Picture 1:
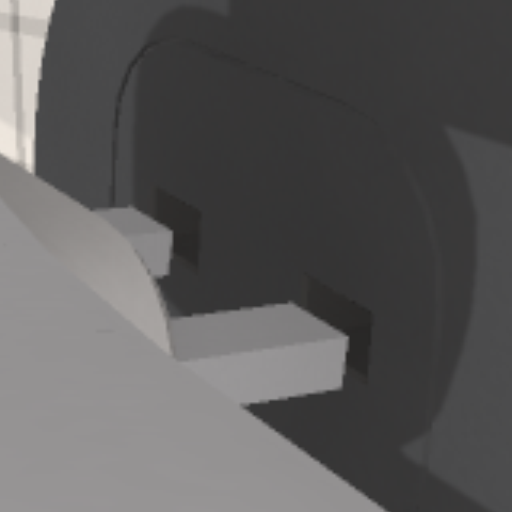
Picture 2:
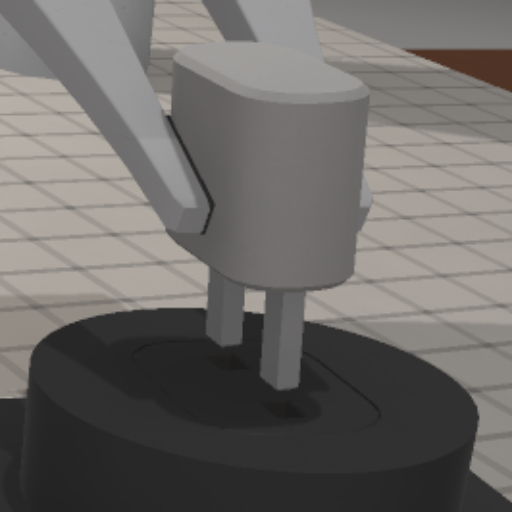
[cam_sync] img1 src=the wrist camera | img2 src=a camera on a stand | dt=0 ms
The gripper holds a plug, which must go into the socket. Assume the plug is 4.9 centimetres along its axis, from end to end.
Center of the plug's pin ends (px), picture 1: (230, 287)
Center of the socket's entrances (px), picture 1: (246, 273)
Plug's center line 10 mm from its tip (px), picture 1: (124, 301)
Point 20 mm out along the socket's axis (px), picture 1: (31, 313)
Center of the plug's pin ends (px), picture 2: (250, 362)
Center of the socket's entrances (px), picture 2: (254, 384)
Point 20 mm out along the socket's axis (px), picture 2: (270, 269)
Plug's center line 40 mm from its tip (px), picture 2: (265, 123)
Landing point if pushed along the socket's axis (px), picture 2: (248, 379)
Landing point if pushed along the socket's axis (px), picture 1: (263, 281)
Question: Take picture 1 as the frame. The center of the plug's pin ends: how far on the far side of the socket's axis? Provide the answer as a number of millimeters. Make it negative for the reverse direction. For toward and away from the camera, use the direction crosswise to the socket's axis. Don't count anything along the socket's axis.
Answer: -2.0
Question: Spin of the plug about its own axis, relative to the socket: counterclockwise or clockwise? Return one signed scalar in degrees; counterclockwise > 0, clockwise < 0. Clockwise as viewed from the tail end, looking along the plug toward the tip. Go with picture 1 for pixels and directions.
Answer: 0
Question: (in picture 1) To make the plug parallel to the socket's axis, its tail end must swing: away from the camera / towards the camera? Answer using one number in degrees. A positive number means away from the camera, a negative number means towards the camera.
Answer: 3
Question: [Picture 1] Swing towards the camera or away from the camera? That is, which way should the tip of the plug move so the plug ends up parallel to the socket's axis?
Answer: Towards
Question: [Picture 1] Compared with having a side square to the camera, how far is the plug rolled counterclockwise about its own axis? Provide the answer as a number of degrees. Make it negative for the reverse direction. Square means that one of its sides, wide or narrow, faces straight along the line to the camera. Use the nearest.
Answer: -26
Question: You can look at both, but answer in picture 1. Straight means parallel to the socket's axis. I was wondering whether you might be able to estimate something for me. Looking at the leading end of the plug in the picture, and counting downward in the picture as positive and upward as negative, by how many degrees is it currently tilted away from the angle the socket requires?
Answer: +3°
